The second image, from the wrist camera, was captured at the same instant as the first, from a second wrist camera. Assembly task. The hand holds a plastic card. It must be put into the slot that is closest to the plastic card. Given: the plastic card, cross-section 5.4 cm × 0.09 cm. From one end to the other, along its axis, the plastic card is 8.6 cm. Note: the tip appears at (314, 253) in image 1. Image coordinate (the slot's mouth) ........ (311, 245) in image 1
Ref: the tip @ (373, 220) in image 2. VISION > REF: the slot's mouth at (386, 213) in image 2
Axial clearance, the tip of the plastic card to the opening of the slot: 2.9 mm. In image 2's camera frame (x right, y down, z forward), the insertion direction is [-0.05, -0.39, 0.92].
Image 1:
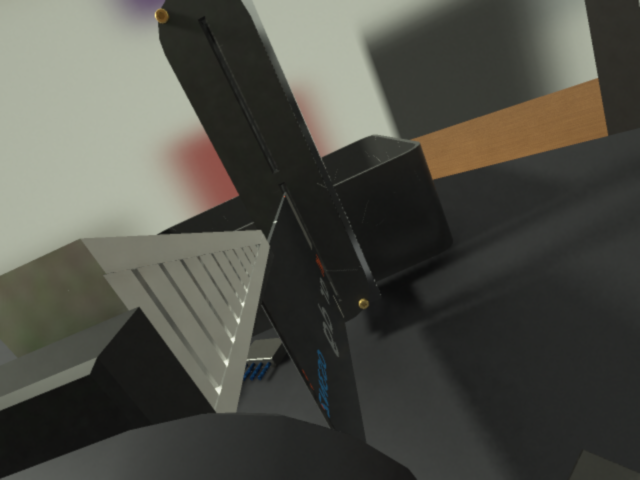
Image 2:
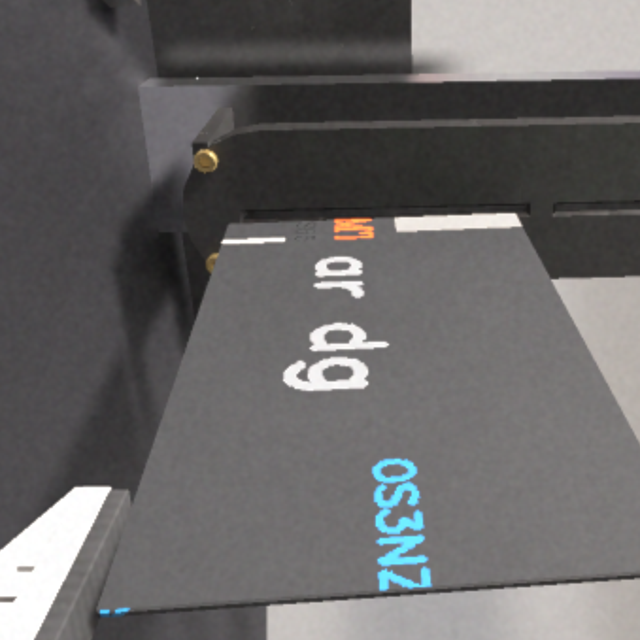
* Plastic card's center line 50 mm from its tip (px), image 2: (387, 367)
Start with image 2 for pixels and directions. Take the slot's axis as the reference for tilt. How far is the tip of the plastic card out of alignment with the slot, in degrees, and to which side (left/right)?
2 degrees, left
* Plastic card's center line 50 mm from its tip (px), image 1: (317, 313)
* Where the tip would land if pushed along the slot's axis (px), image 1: (314, 250)
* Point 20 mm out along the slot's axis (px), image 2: (388, 255)
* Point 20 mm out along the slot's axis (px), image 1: (311, 265)
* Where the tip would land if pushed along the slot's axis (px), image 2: (373, 214)
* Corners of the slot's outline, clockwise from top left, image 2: (247, 213), (522, 206), (522, 213), (248, 220)
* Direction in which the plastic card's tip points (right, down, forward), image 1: [-0.04, -0.30, 0.95]
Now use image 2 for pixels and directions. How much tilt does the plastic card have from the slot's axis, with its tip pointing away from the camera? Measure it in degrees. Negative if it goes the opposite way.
-1
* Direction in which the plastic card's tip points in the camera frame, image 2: [-0.08, -0.41, 0.91]
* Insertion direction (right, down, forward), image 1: [-0.03, -0.33, 0.94]
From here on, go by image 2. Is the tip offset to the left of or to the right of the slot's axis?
Left
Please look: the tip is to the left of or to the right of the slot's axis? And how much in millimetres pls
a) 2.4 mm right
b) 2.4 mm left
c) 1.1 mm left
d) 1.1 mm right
b
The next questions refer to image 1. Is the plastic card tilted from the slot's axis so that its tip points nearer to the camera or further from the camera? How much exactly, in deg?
Further, 2°
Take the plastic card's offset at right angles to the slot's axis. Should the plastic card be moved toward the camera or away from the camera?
toward the camera
